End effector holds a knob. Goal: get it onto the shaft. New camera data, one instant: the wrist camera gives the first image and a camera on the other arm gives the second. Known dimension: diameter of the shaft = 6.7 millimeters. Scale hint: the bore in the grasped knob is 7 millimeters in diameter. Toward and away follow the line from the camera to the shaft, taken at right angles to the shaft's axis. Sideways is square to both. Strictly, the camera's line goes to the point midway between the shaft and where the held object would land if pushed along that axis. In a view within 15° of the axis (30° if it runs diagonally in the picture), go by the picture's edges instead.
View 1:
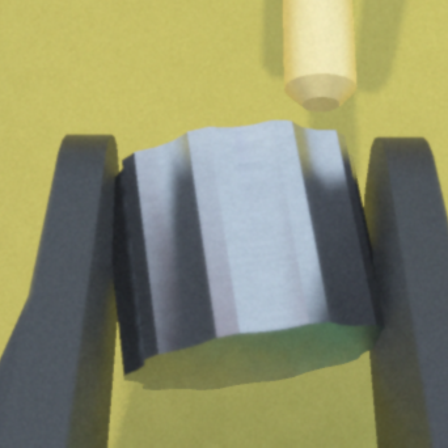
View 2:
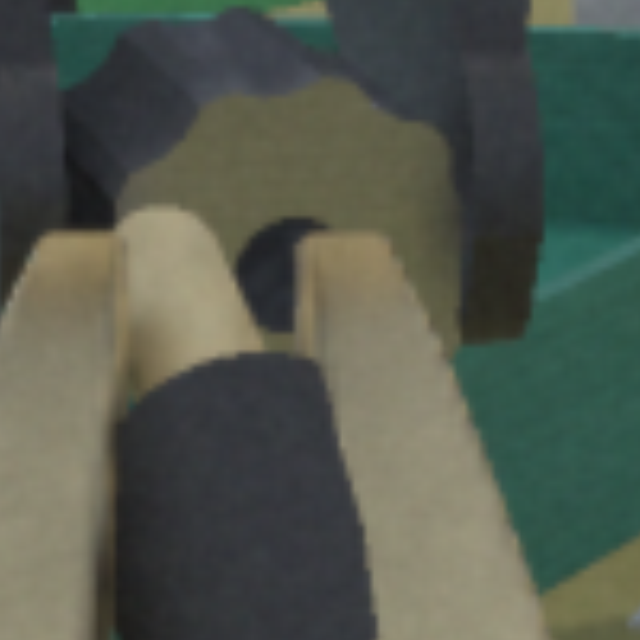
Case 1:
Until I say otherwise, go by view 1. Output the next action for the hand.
Tilt the knob's tail end 9° left, pivoting on its leading end. Shift the knob 8.6 mm right and 2.9 mm toward the camera. Then slide it straight on.
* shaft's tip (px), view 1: (320,104)
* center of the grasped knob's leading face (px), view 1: (229,172)
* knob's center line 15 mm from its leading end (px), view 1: (254,333)
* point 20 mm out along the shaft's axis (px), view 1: (328,321)
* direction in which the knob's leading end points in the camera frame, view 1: [-0.15, -0.89, 0.44]
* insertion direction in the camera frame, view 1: [0.00, -0.90, 0.44]
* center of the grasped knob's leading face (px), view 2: (291,275)
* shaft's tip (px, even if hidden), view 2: (156,256)
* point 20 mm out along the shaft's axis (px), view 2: (116,153)
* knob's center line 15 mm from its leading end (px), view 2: (215,199)
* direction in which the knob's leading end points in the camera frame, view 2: [0.29, 0.32, -0.90]
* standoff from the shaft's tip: 5.5 mm
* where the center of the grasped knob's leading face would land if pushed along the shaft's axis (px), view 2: (307,306)
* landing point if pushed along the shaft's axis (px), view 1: (229,118)
